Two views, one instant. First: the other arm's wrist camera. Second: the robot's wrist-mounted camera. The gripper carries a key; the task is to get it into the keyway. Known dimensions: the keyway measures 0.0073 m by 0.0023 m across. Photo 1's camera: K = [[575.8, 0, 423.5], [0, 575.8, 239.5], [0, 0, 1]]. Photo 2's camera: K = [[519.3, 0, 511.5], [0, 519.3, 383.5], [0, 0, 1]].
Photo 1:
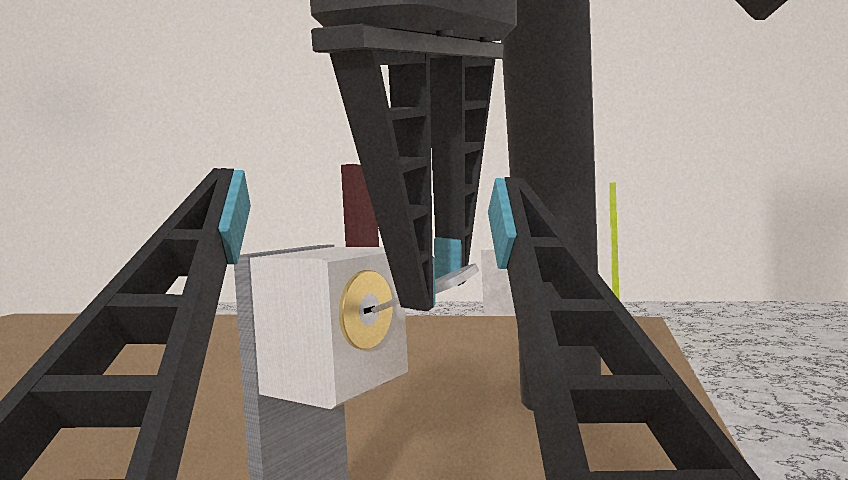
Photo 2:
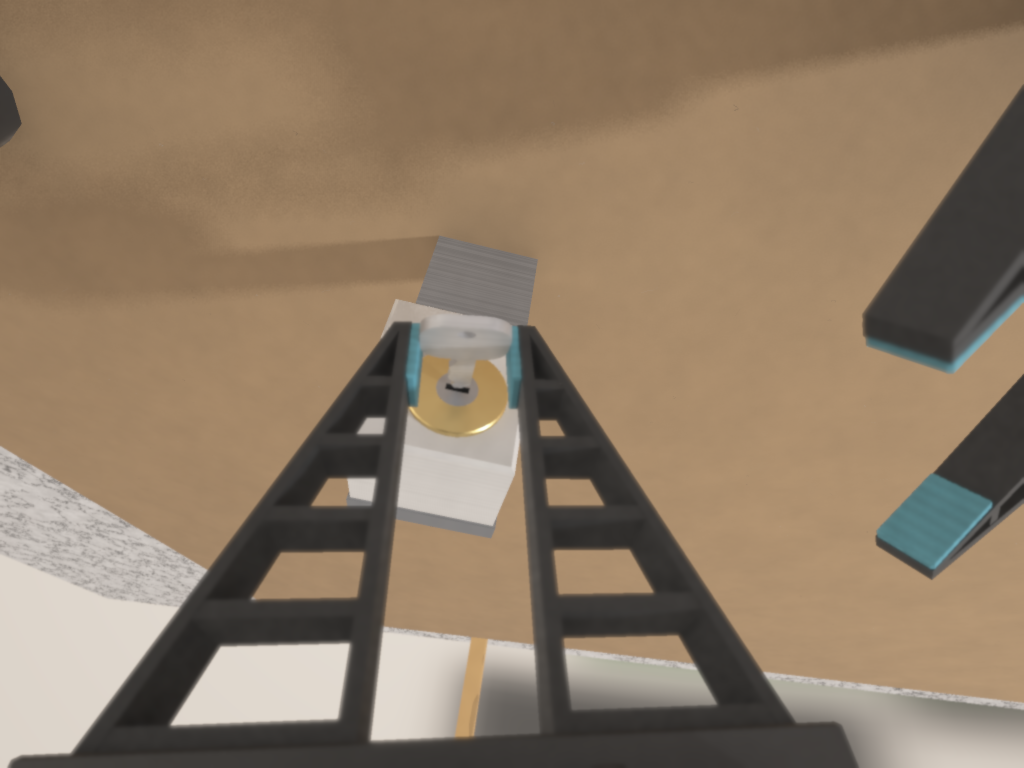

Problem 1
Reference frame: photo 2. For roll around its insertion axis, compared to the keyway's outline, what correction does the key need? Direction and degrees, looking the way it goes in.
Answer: Clockwise 11°

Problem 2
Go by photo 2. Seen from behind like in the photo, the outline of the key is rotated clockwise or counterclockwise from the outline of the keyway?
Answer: counterclockwise

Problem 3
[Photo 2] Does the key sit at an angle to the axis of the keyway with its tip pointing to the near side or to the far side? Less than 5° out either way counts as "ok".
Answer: Far side

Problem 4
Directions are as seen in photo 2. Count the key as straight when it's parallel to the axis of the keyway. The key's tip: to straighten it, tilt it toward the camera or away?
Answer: Toward, by 20°.

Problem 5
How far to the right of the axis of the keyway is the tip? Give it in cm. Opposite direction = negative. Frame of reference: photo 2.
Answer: 0.00

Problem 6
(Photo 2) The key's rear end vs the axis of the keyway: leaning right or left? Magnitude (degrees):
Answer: 0°
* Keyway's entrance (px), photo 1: (369, 309)
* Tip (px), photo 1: (373, 310)
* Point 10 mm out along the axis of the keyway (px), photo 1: (389, 311)
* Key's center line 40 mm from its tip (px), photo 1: (452, 279)
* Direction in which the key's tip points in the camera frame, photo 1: [-0.76, 0.34, 0.56]
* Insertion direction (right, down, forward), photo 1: [-0.83, 0.01, 0.56]
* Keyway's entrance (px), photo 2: (457, 388)
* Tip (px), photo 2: (458, 384)
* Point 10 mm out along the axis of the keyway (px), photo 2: (461, 368)
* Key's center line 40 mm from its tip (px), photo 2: (465, 335)
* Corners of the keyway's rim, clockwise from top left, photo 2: (446, 383), (469, 388), (468, 394), (444, 389)
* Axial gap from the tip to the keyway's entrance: 0.19 cm
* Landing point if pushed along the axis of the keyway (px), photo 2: (457, 388)
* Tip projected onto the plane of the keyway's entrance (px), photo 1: (369, 309)
